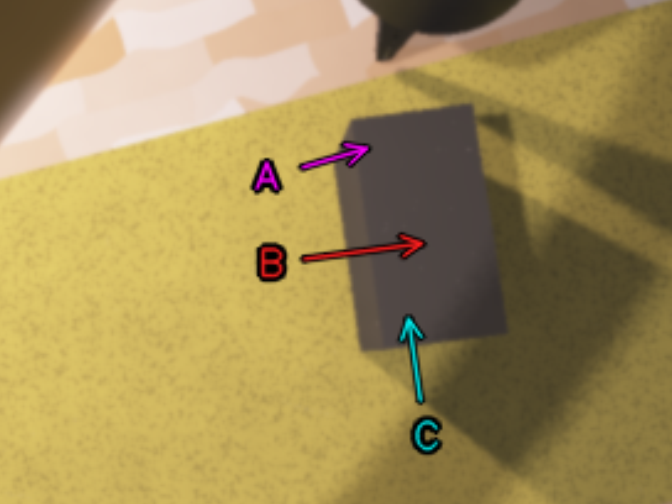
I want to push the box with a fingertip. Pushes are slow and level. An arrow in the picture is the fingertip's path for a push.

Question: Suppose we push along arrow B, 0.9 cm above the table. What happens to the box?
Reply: It slides along with almost no turn.
